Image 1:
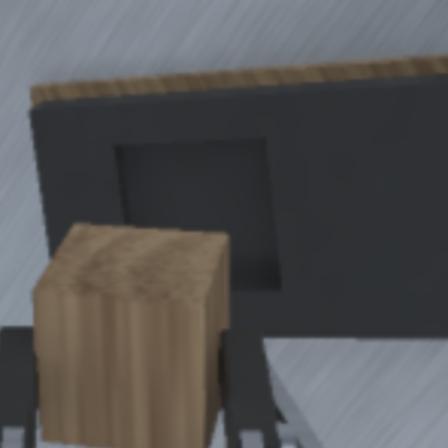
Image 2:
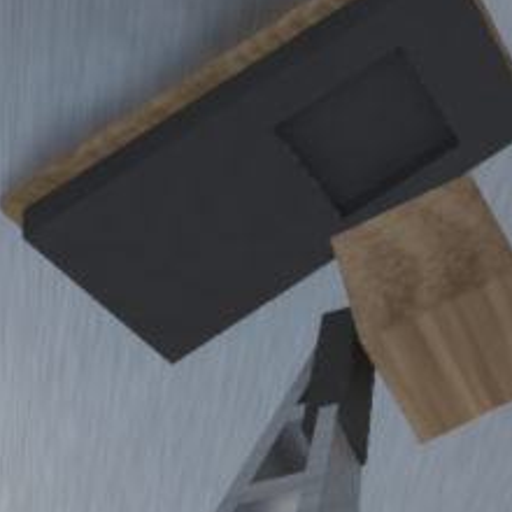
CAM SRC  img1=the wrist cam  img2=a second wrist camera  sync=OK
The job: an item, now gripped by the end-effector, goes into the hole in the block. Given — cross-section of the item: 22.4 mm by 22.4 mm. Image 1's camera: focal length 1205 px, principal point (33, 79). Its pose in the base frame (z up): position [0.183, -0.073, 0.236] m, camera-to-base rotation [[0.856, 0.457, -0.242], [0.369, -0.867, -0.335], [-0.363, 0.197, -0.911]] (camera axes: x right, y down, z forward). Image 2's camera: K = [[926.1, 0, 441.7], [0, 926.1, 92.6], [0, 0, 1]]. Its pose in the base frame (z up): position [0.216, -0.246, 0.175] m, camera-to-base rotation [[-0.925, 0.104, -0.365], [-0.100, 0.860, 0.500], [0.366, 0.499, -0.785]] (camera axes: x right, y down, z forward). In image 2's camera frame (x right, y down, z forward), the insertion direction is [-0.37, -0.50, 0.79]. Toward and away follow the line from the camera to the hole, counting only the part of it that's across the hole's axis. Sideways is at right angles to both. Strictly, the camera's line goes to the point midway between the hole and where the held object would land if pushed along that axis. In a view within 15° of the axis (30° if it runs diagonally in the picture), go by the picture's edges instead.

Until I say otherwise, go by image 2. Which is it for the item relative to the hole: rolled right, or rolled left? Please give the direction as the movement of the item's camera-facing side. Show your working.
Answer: Across its leading end, its midline runs from (359, 288) to (492, 224)
Matched to the hole, that would run from (362, 293) to (489, 218)
So it's rolled about 7° right
Answer: Right
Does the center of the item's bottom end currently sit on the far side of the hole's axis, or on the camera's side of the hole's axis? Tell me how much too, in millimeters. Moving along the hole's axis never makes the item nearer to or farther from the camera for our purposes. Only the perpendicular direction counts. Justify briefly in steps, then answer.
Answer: Image 2: leading end at (426, 256), hole at (370, 136)
Image 1: leading end at (152, 298), hole at (196, 217)
Let g be the gap along the axis, d the offset away from image 2's camera, and s the offset to the right in image 2
s ≈ -1.7 mm
In image 2 it looks 19.9 mm out along the axis: 0.62 g + 0.79 d + 0.01 s = 19.9
In image 1 it looks 13.3 mm out along the axis: 0.38 g - 0.73 d + 0.57 s = 13.3
Solving: g = 34.3 mm, d = -1.7 mm
Answer: Camera's side, 1.7 mm
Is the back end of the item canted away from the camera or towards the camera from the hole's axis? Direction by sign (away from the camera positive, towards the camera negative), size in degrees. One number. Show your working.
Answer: If it were straight, the item would be seen about 46° from end-on
It's seen about 41° from end-on
Its back end leans 46 - 41 = 5° towards the camera, so its leading end points away from the camera
Answer: -5
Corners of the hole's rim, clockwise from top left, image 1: (113, 145), (265, 137), (282, 290), (132, 291)
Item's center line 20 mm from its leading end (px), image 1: (122, 367)
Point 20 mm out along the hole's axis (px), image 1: (166, 255)
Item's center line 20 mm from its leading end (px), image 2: (464, 347)
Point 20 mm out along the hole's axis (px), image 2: (407, 201)
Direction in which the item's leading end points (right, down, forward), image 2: [-0.27, -0.46, 0.84]
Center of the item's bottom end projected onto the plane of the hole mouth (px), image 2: (359, 135)
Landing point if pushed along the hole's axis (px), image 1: (206, 226)
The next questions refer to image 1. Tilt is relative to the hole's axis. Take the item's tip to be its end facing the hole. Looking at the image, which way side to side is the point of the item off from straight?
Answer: Left
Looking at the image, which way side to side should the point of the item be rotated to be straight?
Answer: Right
